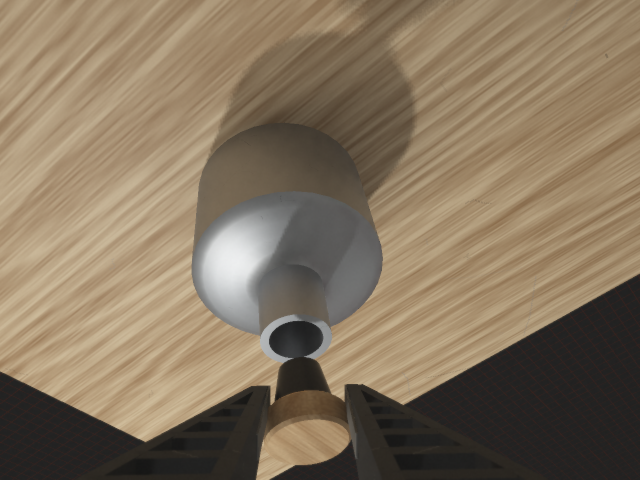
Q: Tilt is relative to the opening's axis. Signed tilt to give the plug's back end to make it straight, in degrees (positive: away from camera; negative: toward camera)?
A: -1.7°
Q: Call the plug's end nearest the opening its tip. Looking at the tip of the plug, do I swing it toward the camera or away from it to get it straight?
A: Away
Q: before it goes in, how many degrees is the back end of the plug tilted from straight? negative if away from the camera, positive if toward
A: -1.7°
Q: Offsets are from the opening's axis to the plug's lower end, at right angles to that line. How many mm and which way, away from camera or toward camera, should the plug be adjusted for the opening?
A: 3.3 mm away from the camera.
